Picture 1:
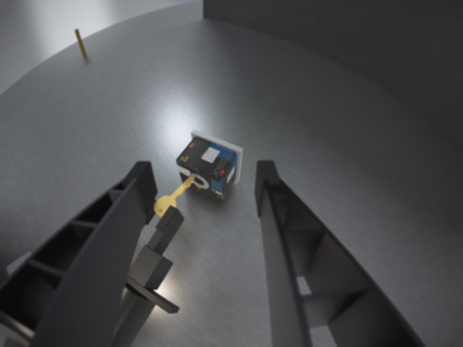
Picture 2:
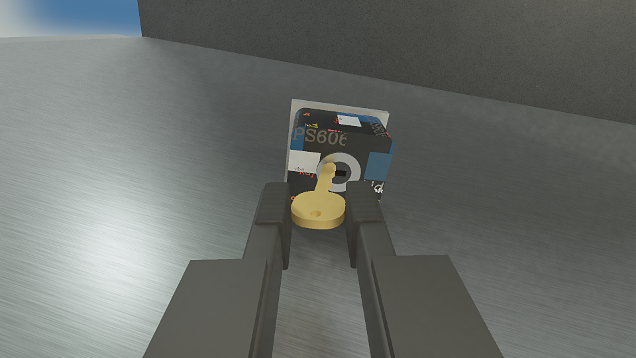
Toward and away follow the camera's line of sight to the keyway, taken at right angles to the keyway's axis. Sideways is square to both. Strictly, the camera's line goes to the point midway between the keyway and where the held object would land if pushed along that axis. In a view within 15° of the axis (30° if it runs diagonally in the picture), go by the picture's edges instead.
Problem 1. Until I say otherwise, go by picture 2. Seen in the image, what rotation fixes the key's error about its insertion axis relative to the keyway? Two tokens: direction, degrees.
clockwise 7
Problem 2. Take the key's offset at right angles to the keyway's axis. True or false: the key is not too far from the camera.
True
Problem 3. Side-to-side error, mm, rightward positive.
-3.2 mm
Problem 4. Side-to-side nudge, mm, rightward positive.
3.2 mm
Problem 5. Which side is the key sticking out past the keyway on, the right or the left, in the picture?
left
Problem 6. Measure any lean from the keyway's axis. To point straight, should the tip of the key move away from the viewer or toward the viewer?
toward
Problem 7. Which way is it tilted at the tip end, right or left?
right
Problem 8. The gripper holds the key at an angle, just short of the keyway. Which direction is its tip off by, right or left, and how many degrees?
Right, 10 degrees
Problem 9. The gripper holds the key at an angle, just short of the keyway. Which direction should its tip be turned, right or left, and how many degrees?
Left, 10 degrees
